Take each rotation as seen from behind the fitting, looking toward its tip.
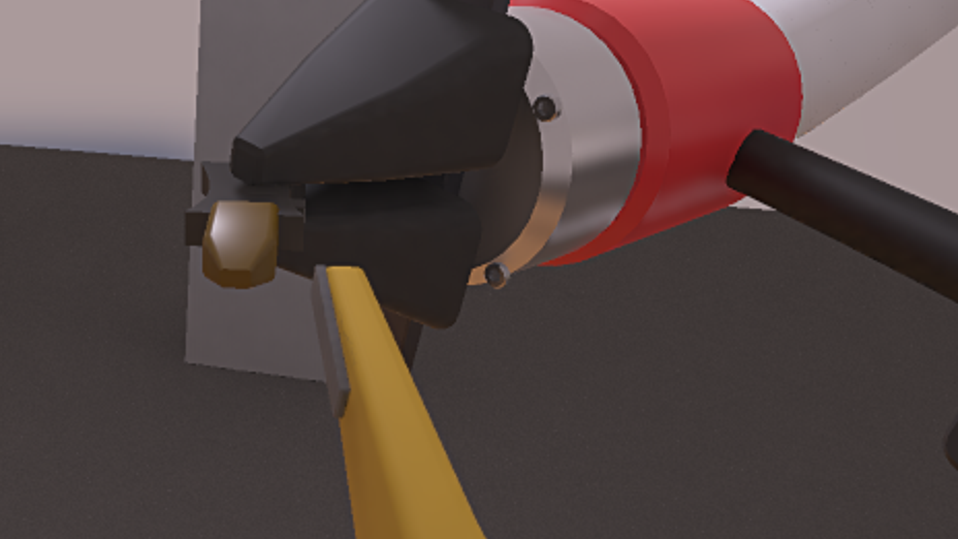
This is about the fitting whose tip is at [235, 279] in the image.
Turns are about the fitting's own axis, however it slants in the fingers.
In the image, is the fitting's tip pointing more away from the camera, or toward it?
toward
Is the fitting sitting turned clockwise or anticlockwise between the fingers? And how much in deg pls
clockwise, 8°
